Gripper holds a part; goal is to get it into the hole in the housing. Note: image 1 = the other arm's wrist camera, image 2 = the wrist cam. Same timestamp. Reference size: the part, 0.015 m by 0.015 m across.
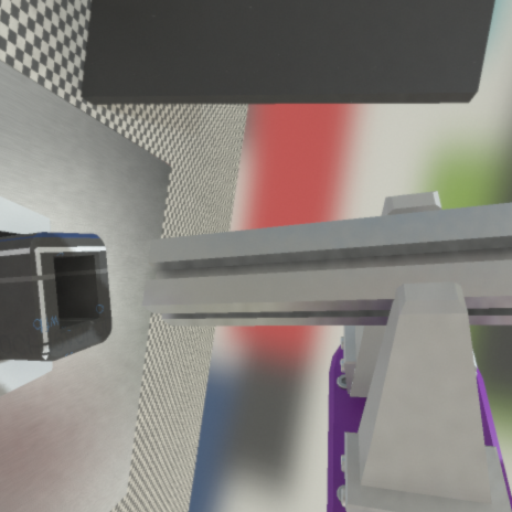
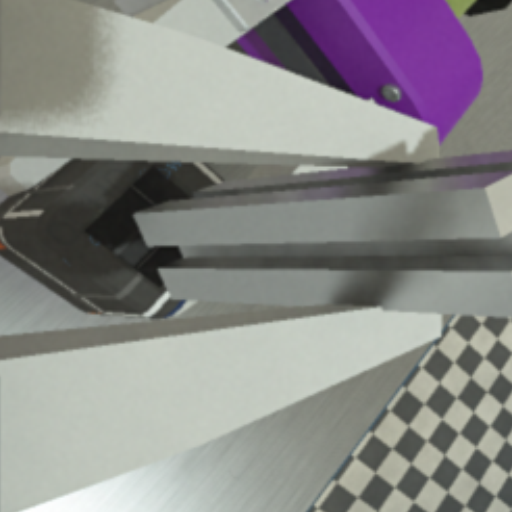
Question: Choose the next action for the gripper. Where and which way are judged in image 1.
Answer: Twist the part 26° counterclockwise, as seen from its rear end. Move the part 3.4 mm towards the camera. Then push it straight in.

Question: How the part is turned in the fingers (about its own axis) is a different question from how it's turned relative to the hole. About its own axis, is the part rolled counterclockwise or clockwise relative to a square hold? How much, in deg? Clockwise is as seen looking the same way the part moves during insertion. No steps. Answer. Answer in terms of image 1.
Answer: Counterclockwise, 22°
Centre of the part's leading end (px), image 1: [161, 284]
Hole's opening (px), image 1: [80, 289]
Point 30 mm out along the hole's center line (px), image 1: [199, 283]
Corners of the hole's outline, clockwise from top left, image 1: [55, 256], [97, 254], [102, 317], [62, 329]
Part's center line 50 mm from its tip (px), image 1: [422, 271]
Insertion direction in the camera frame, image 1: [-0.90, 0.05, 0.43]
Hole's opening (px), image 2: [158, 226]
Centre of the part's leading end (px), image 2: [198, 238]
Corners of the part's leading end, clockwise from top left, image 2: [132, 214], [224, 181], [257, 260], [171, 299]
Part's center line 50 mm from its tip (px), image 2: [384, 232]
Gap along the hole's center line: 19.6 mm
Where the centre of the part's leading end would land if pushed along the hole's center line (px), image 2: [144, 240]
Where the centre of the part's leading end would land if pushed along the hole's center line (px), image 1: [89, 288]
